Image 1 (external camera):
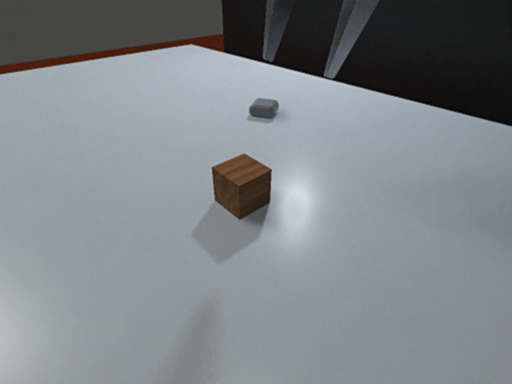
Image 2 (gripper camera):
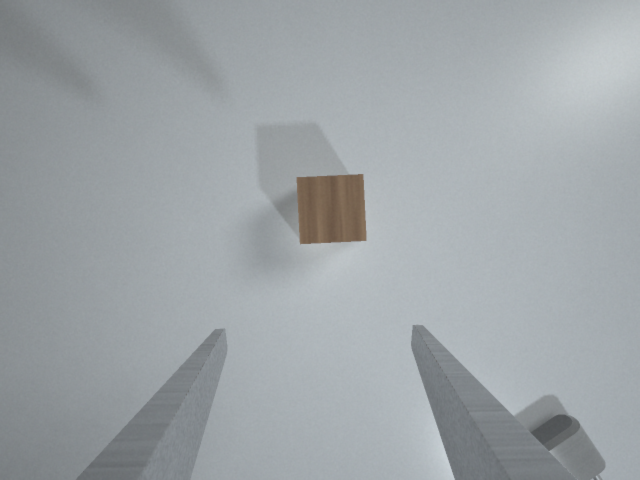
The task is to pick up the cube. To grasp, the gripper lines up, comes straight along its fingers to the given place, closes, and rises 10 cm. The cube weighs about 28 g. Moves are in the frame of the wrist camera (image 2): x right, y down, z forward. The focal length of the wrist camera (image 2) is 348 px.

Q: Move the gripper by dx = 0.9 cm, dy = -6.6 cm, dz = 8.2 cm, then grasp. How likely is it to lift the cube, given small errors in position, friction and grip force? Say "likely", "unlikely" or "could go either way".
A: likely

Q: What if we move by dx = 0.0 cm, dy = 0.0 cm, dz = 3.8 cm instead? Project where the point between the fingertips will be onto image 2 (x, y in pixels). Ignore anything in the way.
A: (319, 312)

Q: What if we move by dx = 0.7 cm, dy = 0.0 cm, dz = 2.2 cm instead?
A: (338, 321)
